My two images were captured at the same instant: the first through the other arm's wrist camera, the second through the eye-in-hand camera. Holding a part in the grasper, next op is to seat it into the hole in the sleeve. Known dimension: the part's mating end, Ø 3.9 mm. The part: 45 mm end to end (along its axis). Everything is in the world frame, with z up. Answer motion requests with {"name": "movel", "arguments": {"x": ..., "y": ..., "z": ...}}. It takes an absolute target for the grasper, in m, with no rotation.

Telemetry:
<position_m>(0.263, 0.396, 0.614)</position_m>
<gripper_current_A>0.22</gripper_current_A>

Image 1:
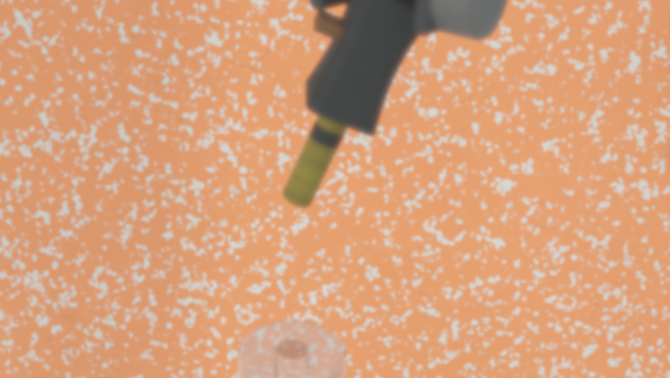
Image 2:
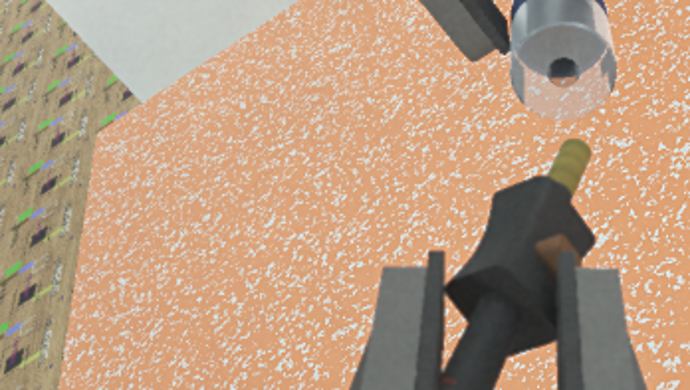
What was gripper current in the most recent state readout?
0.22 A
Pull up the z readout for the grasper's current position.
0.614
